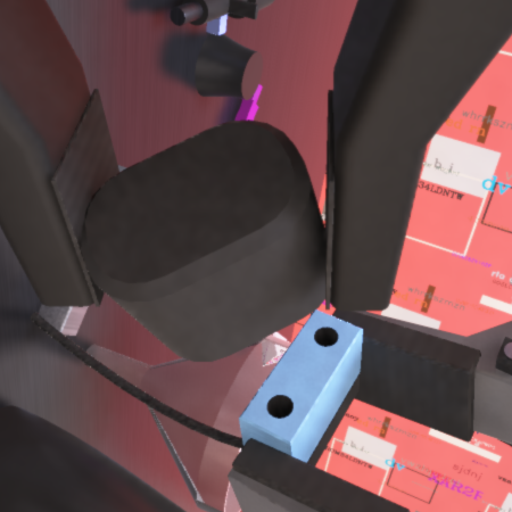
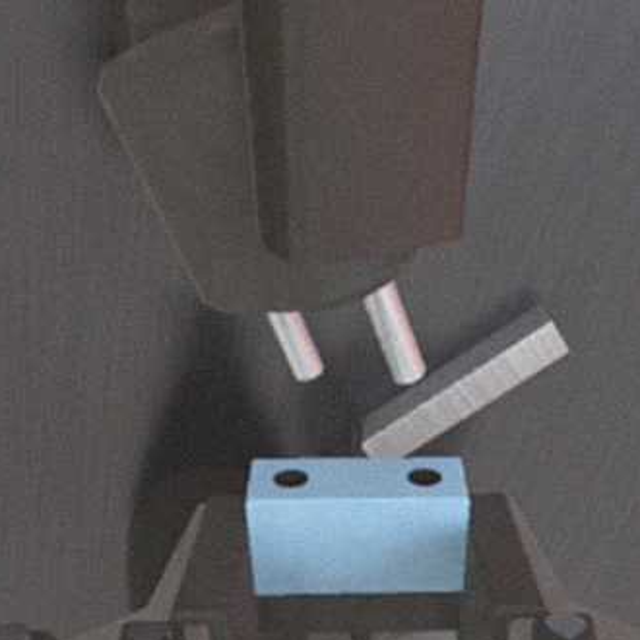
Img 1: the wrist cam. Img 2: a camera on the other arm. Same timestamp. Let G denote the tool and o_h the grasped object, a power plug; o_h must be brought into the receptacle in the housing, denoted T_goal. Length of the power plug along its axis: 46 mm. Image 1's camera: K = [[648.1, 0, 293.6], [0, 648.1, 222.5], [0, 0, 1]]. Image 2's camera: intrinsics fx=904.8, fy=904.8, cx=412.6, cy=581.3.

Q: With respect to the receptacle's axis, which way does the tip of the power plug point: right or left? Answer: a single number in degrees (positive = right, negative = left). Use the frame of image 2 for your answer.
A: 20
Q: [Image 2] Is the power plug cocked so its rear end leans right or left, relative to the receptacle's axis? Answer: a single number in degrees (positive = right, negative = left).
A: -20
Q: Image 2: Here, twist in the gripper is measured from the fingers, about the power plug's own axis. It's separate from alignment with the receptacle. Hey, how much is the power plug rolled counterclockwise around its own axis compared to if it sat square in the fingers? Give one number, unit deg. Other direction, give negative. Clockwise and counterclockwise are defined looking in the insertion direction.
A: 26
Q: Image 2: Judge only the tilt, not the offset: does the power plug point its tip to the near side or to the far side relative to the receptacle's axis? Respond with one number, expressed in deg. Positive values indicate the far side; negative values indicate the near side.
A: 1
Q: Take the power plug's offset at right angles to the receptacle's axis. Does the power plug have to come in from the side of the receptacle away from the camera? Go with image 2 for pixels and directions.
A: Yes
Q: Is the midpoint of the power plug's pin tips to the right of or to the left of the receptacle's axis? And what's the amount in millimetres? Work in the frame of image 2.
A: right, 0.3 mm
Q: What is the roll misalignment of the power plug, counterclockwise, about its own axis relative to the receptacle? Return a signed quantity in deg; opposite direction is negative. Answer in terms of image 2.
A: -37
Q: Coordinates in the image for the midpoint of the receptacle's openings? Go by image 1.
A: (304, 370)
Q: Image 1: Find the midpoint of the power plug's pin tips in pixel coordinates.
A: (263, 316)
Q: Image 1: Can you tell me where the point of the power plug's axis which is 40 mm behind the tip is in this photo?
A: (201, 219)
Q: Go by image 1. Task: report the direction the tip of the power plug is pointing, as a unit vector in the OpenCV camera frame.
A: [0.18, 0.47, 0.86]
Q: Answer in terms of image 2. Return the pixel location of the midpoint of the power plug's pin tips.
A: (358, 375)
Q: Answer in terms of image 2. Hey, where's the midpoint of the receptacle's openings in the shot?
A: (358, 477)
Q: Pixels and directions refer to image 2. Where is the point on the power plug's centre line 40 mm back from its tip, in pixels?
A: (235, 77)
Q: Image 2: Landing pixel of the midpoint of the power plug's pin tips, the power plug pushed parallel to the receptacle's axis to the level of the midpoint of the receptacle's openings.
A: (359, 446)
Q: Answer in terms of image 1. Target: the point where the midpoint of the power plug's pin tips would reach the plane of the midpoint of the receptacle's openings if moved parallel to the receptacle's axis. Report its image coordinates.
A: (267, 351)
